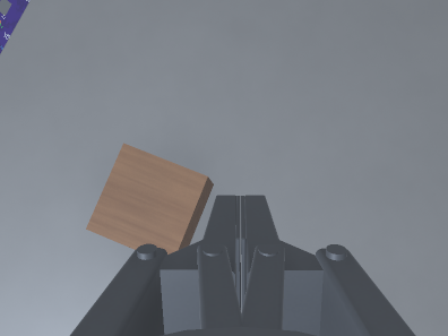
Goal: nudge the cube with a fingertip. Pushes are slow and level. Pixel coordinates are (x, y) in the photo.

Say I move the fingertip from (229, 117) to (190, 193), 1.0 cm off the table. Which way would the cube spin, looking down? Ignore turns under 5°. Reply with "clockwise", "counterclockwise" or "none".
clockwise
